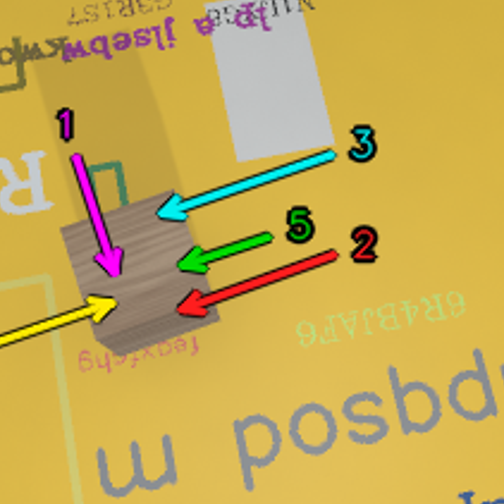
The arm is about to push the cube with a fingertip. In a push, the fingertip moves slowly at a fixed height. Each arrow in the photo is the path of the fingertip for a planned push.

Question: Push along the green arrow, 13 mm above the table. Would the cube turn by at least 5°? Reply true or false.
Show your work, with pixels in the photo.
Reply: The push goes from [268, 237] to [182, 265].
In the photo, it goes mostly left.
The center of mass is at [145, 277].
The push's line passes through the center of mass.
Pushing left, through the center of mass, slides it with almost no turn.
Answer: false
